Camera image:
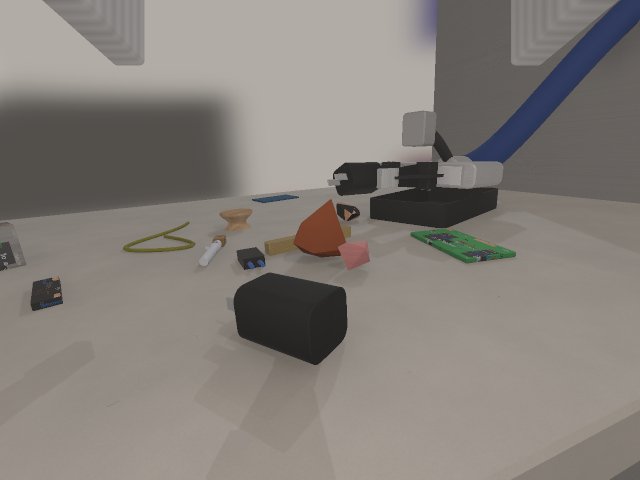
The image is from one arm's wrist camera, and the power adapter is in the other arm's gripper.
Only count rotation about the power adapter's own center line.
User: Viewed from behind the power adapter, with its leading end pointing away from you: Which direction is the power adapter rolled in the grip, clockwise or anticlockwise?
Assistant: clockwise
